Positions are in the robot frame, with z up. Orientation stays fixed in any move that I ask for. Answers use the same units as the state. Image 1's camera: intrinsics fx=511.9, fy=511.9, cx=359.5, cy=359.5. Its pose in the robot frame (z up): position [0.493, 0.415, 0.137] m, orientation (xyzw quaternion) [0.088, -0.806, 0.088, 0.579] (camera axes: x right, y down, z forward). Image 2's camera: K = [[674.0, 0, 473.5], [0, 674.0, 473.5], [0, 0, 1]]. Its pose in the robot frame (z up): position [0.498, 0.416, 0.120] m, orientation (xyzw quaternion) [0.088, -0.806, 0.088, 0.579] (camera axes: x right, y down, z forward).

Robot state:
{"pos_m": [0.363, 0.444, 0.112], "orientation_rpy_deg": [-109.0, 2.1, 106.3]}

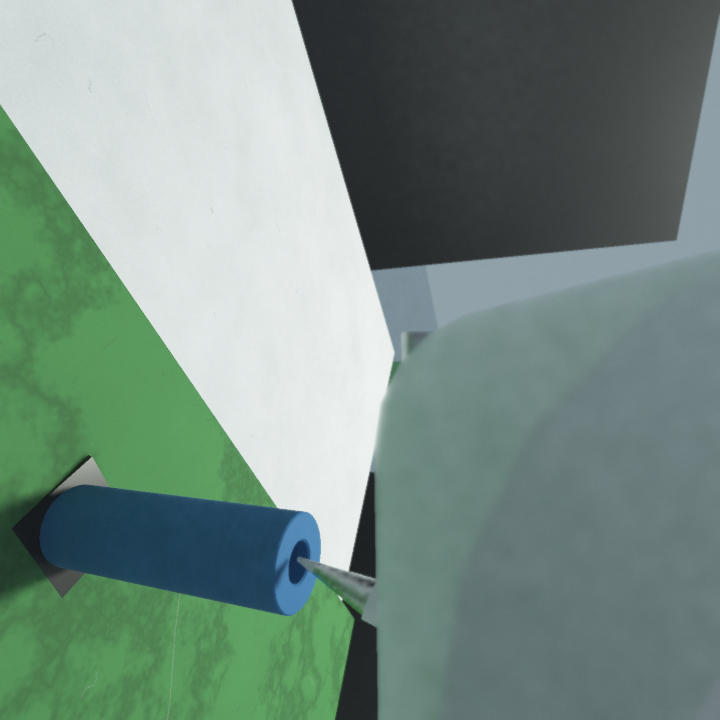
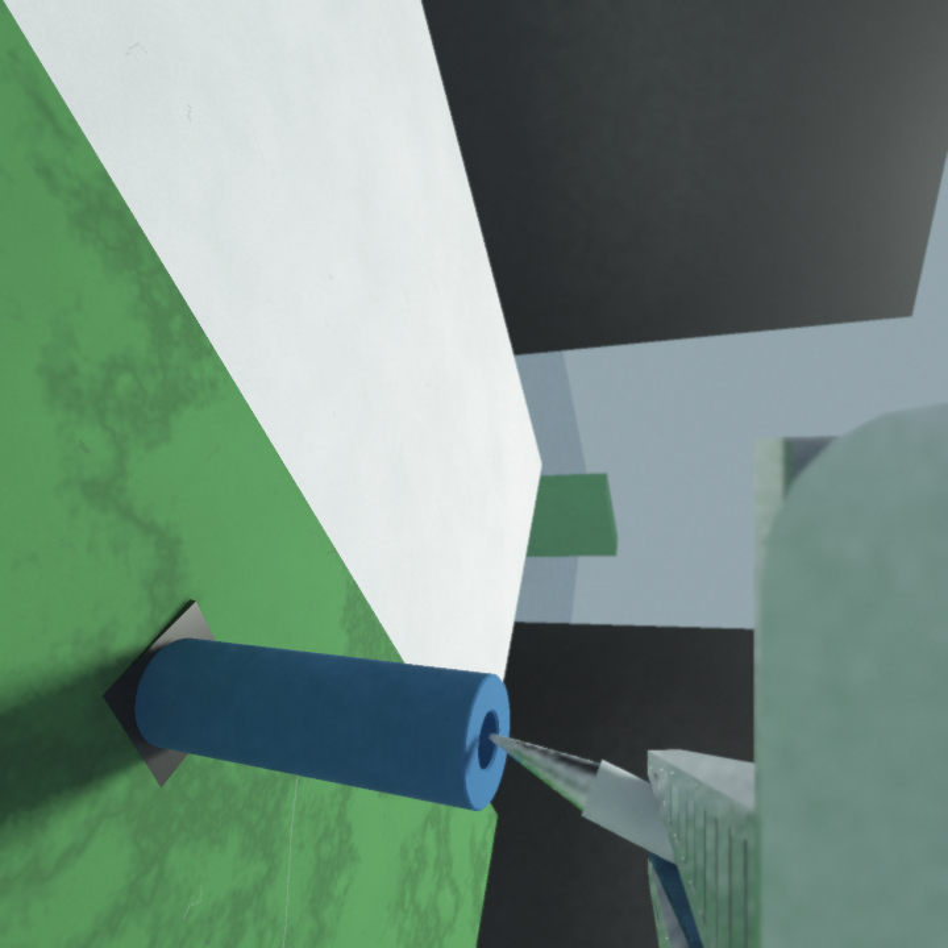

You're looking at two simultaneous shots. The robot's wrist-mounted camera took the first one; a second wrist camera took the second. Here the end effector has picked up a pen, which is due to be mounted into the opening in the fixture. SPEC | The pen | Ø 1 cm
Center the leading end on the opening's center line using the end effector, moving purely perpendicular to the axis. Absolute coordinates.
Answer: [0.358, 0.446, 0.112]
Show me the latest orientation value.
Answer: [-109.0, 2.1, 106.3]
